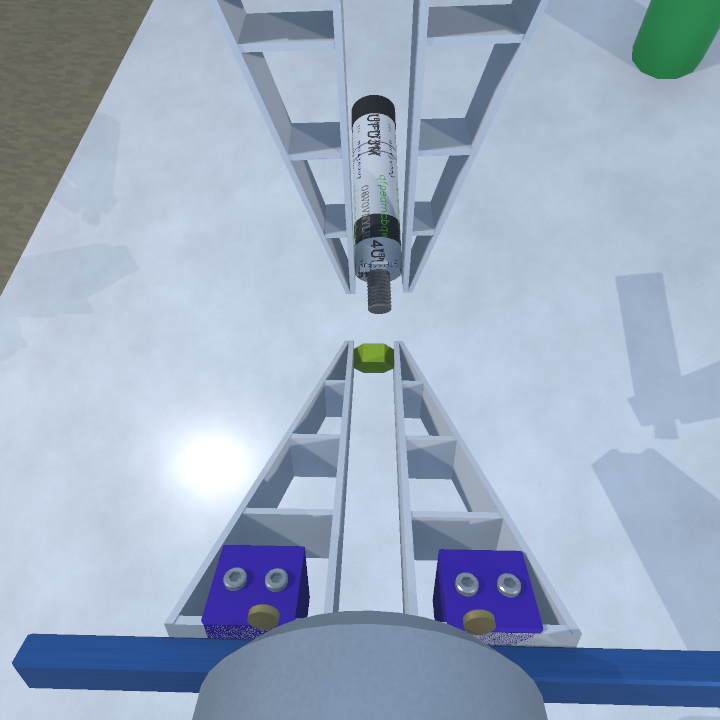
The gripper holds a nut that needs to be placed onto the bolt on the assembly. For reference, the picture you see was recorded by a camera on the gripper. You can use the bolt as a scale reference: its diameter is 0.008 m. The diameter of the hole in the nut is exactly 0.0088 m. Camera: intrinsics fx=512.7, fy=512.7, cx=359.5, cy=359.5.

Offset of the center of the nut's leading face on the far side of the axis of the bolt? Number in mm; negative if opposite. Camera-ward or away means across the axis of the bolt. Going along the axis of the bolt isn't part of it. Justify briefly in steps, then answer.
Leading end at (373, 349), bolt at (379, 309)
Gap along the axis ≈ 8.6 mm
Pushed straight on, it lands at (373, 326)
Its miss has a component of 16.0 px farther from the camera
Scale that way ≈ 1.05 px/mm
Offset = 16.0 / 1.05 = 15.2 mm
Final answer: +15.2
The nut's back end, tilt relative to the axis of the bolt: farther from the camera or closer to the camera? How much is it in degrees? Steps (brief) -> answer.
If it were straight, the nut would be seen about 72° from end-on
It's seen about 71° from end-on
Its back end leans 72 - 71 = 1° closer to the camera, so its leading end points farther from the camera
Final answer: 1° closer
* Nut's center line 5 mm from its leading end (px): (373, 362)
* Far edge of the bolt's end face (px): (379, 314)
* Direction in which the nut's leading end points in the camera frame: [0.02, -0.95, 0.30]
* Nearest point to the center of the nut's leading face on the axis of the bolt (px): (380, 334)
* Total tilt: 3°
